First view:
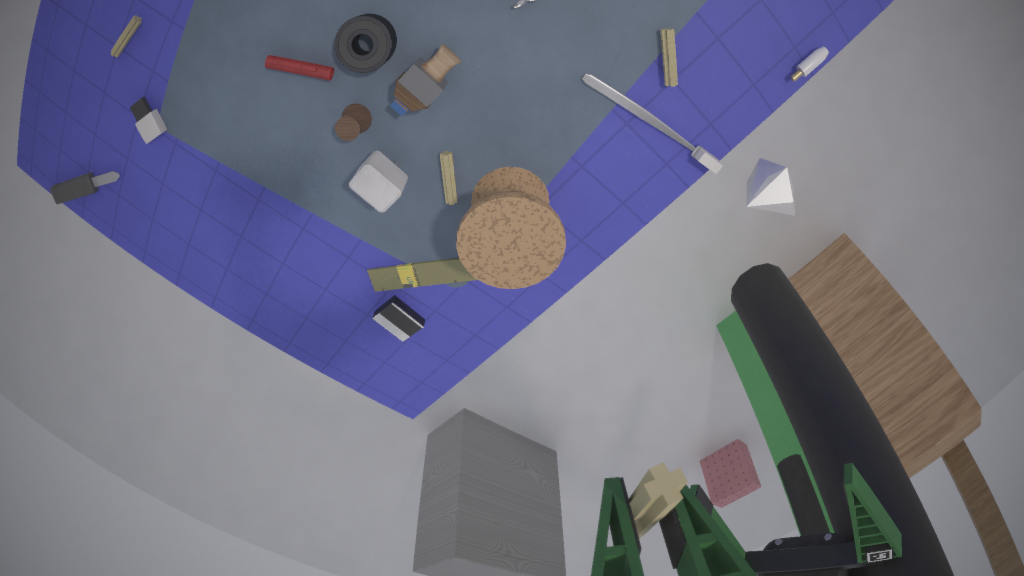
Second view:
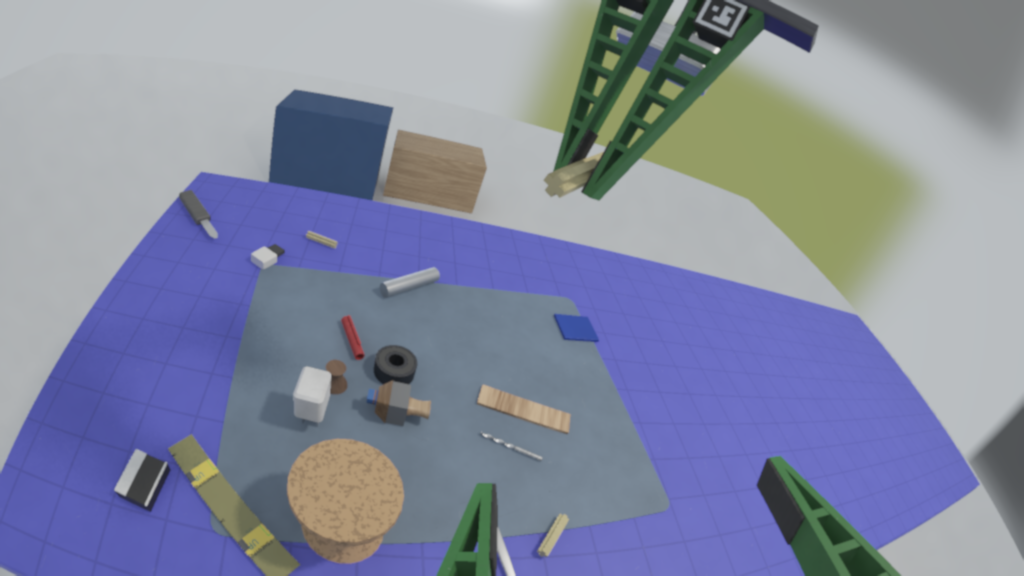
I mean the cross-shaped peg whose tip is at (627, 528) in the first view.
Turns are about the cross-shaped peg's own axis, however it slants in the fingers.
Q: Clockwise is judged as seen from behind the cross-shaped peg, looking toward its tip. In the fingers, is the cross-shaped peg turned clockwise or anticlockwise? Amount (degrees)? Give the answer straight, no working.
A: 18° anticlockwise
